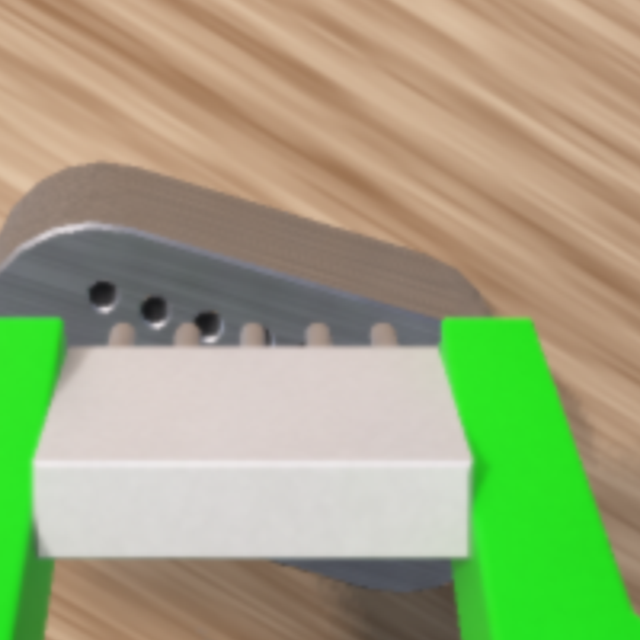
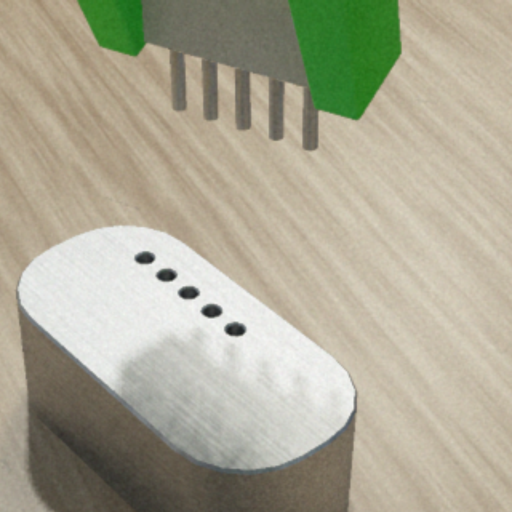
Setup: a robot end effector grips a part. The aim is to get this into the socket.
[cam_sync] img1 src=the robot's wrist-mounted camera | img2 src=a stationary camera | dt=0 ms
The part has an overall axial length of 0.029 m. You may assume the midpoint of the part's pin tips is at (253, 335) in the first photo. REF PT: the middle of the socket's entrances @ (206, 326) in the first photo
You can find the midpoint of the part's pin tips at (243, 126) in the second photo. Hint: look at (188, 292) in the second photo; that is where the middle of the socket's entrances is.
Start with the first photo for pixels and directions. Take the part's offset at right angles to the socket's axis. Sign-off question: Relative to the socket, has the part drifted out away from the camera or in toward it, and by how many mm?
In toward the camera, 8.6 mm
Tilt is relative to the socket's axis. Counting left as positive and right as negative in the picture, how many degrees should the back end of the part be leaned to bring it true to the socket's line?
-3°
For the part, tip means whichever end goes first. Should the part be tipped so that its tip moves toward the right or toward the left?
Its tip should move toward the left.
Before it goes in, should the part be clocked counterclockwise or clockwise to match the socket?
clockwise
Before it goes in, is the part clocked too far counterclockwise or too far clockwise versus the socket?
counterclockwise
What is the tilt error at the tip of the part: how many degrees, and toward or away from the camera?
2° away from the camera
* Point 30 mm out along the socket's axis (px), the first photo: (214, 484)
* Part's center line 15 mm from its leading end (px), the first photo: (253, 415)
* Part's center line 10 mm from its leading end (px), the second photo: (242, 58)
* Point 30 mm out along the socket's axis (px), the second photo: (185, 109)
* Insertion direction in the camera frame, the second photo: [0.02, 0.73, 0.68]
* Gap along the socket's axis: 23.6 mm
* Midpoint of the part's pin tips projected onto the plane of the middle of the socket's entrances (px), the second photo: (241, 267)
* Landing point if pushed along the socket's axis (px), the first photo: (240, 233)
